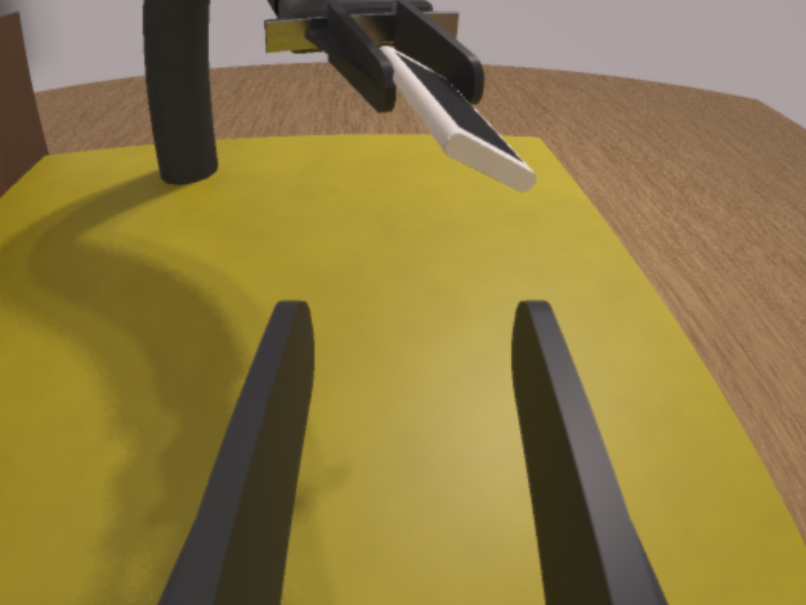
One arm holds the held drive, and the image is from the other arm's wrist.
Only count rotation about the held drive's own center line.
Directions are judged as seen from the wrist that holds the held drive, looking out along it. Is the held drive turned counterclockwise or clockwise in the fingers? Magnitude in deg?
Counterclockwise, 30°
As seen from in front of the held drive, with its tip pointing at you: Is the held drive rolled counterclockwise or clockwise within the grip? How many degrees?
Clockwise, 30°
